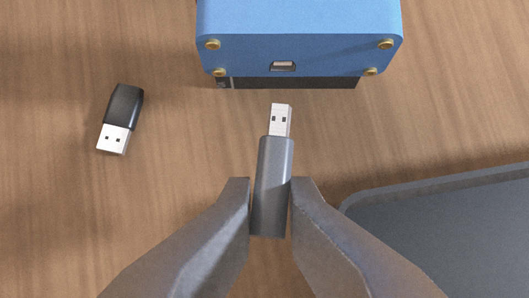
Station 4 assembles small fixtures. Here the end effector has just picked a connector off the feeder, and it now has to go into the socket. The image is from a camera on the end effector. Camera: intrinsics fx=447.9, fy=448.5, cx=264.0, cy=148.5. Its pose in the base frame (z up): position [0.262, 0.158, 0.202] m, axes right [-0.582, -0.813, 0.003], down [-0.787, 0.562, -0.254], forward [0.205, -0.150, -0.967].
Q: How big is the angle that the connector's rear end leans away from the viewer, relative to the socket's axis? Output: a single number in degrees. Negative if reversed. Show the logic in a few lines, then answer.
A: If it were straight, the connector would be seen about 70° from end-on
It's seen about 69° from end-on
Its rear end leans 70 - 69 = 1° toward the viewer, so its tip points away from the viewer
Final answer: -1

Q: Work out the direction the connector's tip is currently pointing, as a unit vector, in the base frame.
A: [0.75, -0.66, -0.01]

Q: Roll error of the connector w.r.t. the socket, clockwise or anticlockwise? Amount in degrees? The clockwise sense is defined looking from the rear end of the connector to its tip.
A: Anticlockwise, 1°

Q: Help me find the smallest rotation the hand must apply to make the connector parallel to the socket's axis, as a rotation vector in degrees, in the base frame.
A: [0, -1, 6]

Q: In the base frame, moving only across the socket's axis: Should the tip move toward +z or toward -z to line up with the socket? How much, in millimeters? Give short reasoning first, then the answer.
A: Move to the right ≈ 1.1 mm, along [-0.58, -0.81, 0.05]
Move away from the viewer ≈ -0.8 mm, along [-0.03, -0.04, -1.00]
z: 1.1 × 0.05 + -0.8 × -1.0 = 0.9 mm
Final answer: +z, 0.9 mm
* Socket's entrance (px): [282, 66]
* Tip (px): [280, 106]
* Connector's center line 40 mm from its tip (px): [268, 222]
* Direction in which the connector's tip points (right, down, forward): [0.11, -0.96, 0.27]
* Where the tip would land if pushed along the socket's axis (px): [279, 67]
